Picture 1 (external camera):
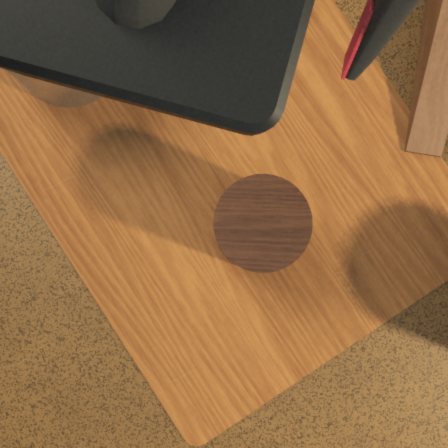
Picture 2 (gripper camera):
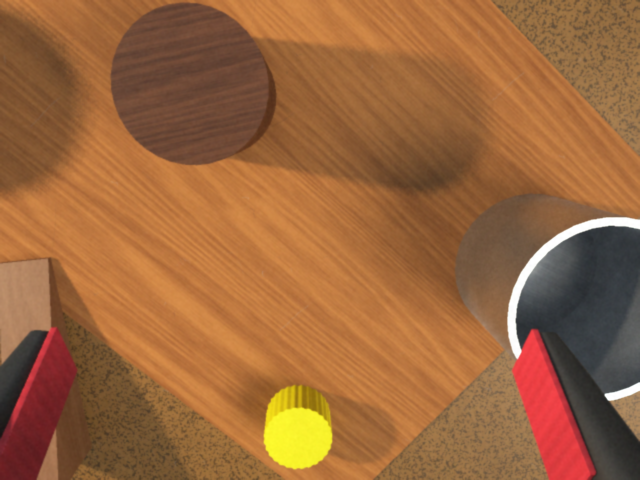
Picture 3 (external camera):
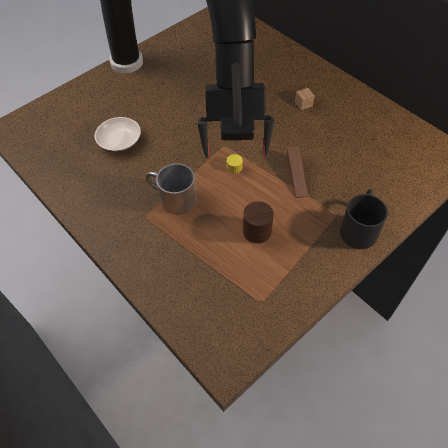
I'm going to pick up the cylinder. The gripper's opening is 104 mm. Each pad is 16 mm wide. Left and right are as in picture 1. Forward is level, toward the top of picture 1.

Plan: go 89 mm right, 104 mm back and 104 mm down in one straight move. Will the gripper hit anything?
Yes
